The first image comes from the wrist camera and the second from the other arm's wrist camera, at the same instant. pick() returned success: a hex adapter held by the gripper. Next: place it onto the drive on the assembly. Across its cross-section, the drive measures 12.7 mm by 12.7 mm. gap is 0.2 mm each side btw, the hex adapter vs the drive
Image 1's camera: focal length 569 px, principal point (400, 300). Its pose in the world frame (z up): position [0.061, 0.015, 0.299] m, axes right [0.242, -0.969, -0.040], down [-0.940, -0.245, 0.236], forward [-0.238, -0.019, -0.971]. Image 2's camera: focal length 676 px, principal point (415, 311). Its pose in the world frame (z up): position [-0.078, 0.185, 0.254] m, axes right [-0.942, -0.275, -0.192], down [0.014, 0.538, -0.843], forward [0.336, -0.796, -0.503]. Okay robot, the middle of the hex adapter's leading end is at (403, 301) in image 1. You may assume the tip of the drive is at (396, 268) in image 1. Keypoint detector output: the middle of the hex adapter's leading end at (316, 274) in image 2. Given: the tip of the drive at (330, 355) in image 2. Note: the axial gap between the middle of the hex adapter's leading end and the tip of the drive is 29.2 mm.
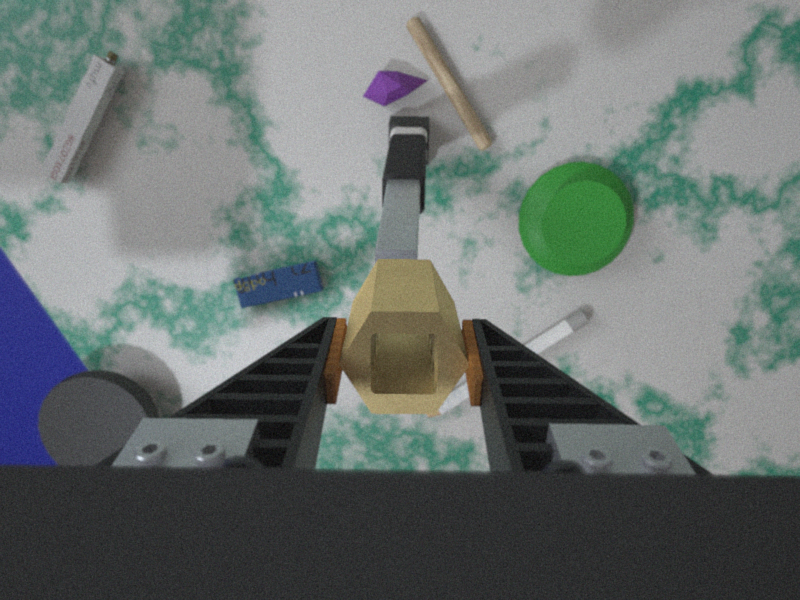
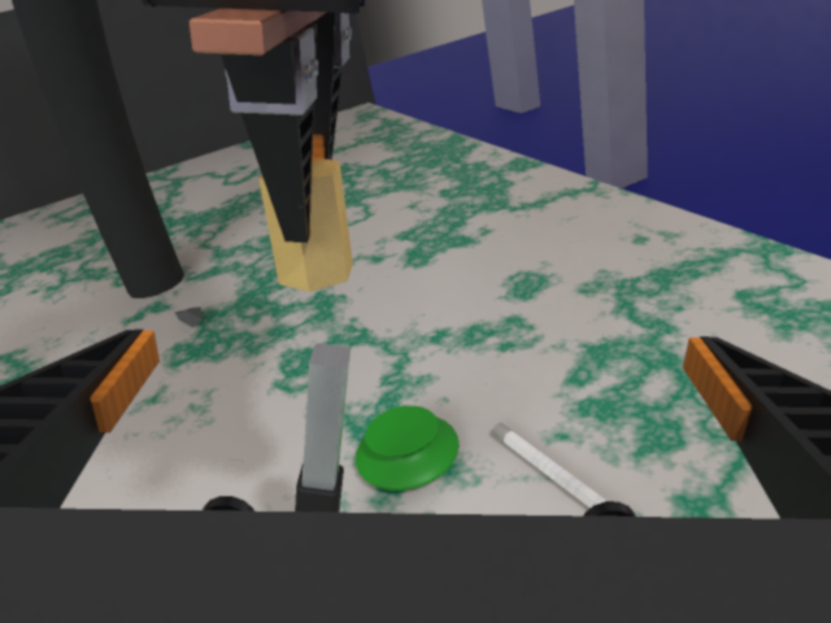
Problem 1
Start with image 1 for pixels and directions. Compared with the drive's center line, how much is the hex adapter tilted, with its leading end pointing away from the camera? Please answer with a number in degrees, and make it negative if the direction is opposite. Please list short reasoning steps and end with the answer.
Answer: Leading end at (403, 301)
30 mm back along its center line: (404, 352)
If it were straight, that would be at (398, 378)
The difference has a component of 23.8 px closer to the camera
At about 3.81 px/mm, that's 23.8 / 3.81 = 6.2 mm
Its back end leans asin(6.2 / 30) = 12° that way, so its leading end points farther from the camera
Answer: 12
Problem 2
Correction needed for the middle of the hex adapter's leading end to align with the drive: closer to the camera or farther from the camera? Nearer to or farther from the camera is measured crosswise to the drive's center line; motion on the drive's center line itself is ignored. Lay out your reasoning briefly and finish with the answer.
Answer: Image 1: leading end at (403, 301), drive at (396, 268)
Image 2: leading end at (316, 274), drive at (330, 355)
Let g be the gap along the axis, d the offset away from image 1's camera, and s the offset to the right in image 1
s ≈ 2.8 mm
In image 1 it looks 8.0 mm out along the axis: 0.49 g + 0.87 d - 0.01 s = 8.0
In image 2 it looks 26.0 mm out along the axis: 0.81 g - 0.11 d + 0.58 s = 26.0
Solving: g = 29.1 mm, d = -7.2 mm
Answer: farther
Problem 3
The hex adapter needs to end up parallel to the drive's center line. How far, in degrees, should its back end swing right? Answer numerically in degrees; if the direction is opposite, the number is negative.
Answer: -1
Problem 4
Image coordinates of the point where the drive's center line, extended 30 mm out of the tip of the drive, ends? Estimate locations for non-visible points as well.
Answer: (390, 324)
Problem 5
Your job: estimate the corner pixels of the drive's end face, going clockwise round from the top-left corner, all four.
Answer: (374, 249), (417, 250), (416, 286), (375, 285)
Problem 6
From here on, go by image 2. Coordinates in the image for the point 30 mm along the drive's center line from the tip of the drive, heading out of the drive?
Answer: (336, 280)
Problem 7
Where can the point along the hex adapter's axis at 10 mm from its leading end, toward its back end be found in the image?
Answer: (312, 246)
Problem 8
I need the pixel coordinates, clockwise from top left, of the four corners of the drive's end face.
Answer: (315, 342), (351, 347), (346, 368), (308, 363)
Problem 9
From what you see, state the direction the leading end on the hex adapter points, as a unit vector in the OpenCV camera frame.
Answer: [0.07, 0.87, 0.48]
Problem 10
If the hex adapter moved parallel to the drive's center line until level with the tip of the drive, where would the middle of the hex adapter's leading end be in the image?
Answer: (312, 347)
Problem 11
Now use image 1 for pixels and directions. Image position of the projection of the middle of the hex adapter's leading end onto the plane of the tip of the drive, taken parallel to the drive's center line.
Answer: (407, 248)
